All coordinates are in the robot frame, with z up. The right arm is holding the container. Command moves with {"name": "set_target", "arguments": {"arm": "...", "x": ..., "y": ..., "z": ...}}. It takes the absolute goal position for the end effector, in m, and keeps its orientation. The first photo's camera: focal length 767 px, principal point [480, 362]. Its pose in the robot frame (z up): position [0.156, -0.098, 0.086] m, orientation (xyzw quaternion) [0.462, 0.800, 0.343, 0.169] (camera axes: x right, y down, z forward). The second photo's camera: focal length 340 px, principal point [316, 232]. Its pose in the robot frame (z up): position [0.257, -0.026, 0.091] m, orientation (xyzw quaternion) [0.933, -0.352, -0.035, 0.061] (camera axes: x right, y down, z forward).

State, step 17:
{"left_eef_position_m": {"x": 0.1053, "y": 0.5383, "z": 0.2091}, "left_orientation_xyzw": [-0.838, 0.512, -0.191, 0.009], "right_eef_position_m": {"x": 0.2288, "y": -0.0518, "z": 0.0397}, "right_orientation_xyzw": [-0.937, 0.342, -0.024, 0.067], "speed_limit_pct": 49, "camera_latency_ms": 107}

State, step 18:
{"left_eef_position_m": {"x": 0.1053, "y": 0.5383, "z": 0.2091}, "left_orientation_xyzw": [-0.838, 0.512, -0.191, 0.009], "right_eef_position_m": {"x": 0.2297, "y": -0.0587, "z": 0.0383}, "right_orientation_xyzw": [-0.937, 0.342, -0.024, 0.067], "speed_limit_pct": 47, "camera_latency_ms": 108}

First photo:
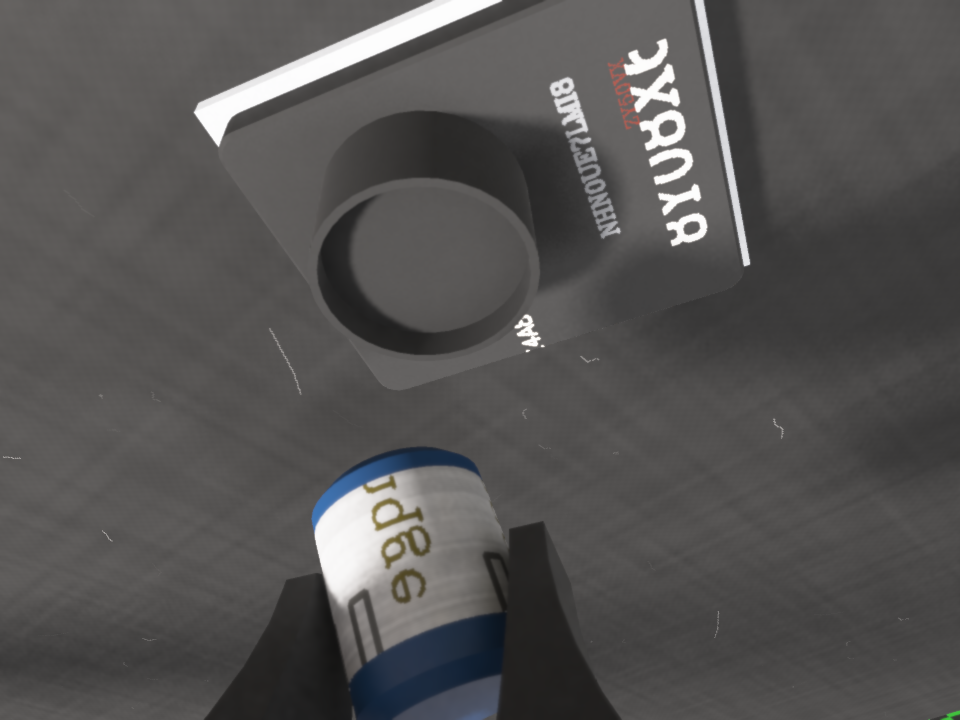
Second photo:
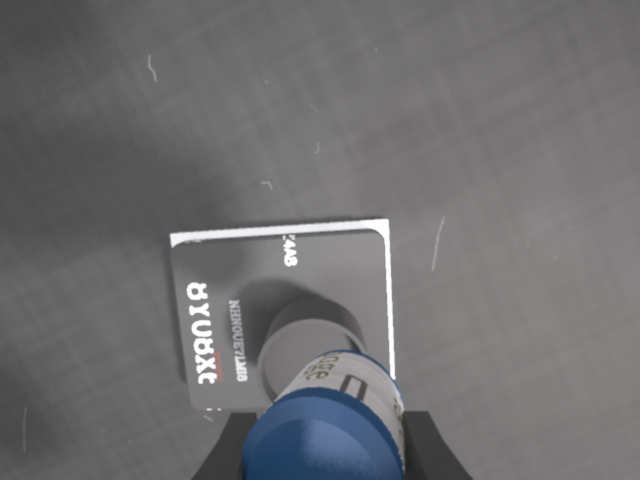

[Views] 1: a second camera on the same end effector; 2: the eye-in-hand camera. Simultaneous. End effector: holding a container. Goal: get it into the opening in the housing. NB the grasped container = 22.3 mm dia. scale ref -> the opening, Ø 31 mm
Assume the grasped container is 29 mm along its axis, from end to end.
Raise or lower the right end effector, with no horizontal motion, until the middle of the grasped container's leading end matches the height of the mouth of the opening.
{"name": "set_target", "arguments": {"arm": "right", "x": 0.2297, "y": -0.0587, "z": 0.0103}}

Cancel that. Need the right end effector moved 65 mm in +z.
{"name": "set_target", "arguments": {"arm": "right", "x": 0.2297, "y": -0.0587, "z": 0.1033}}
